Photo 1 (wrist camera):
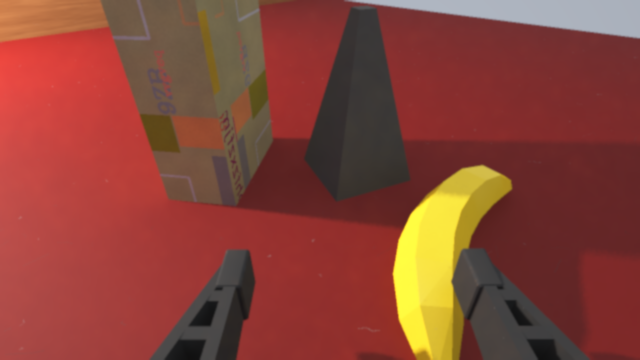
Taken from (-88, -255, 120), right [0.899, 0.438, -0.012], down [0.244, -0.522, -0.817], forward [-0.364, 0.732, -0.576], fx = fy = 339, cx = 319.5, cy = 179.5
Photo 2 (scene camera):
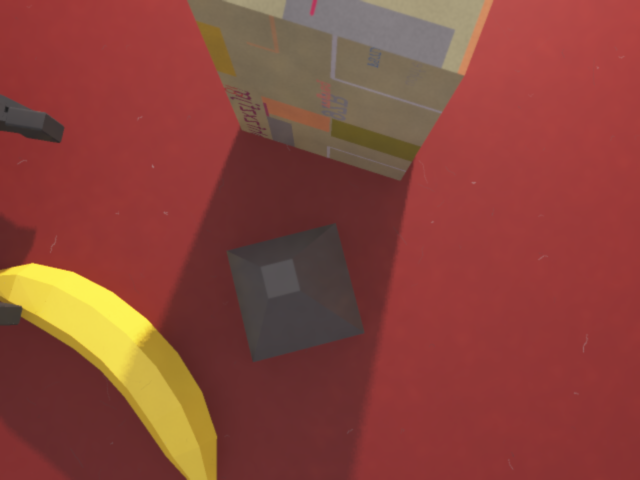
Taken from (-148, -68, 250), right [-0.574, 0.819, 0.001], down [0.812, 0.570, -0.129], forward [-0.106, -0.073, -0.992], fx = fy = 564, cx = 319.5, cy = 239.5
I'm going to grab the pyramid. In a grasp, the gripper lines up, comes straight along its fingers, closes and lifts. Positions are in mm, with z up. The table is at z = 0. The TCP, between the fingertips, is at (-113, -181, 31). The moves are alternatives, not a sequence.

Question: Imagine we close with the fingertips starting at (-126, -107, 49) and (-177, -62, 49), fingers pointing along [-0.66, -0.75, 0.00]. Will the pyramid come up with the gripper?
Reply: Yes

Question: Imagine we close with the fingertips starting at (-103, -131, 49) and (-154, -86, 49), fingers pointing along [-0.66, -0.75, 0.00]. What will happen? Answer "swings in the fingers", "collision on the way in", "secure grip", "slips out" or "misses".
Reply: collision on the way in

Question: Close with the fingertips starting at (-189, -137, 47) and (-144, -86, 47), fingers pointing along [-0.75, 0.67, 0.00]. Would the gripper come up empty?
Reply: Yes

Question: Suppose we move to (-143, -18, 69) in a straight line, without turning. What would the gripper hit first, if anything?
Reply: The pyramid

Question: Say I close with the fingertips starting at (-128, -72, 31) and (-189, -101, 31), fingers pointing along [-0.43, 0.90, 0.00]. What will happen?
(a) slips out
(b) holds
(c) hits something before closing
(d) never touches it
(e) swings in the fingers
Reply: c
